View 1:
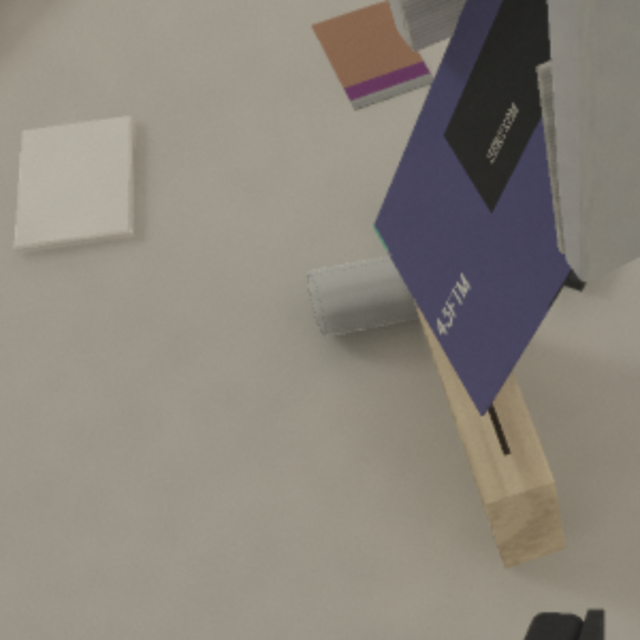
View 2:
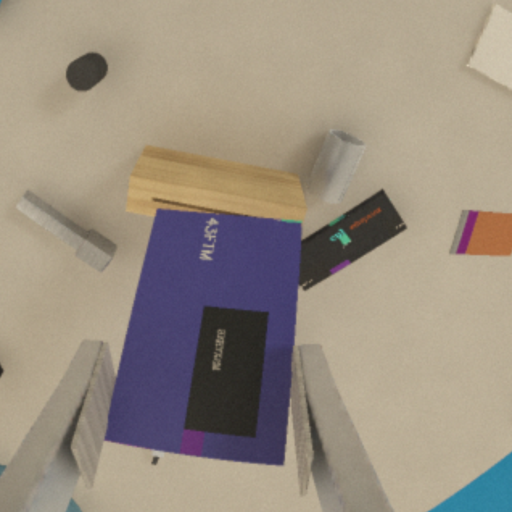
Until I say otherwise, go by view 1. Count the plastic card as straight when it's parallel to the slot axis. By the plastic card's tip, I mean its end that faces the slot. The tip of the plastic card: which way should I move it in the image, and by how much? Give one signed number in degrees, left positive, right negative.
-29°

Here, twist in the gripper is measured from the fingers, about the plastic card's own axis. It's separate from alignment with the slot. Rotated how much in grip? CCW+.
+2°

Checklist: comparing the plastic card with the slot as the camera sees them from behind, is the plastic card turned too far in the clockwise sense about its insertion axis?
No

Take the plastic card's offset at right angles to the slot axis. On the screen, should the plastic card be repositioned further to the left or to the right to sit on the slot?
It should be repositioned further to the right.
